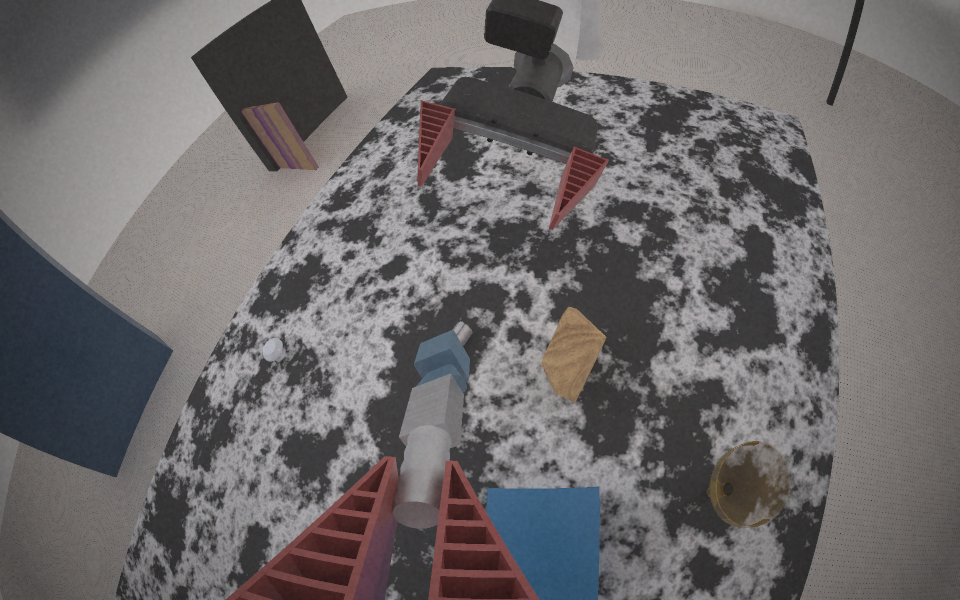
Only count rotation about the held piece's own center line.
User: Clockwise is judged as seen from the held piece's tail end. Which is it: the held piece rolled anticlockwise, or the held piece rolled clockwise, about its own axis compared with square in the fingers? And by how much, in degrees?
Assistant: anticlockwise, 26.9°
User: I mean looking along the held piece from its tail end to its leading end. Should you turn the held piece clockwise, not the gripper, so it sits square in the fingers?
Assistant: yes
